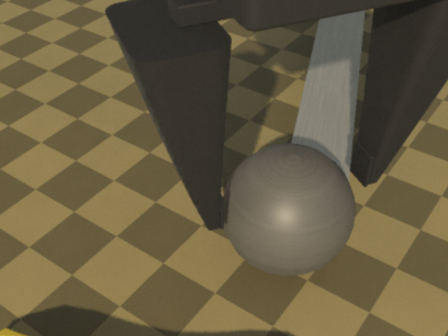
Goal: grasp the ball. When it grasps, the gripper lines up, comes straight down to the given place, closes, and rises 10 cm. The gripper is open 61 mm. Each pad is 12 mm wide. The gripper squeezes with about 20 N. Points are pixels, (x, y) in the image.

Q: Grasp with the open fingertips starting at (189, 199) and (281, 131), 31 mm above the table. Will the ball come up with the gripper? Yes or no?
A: No
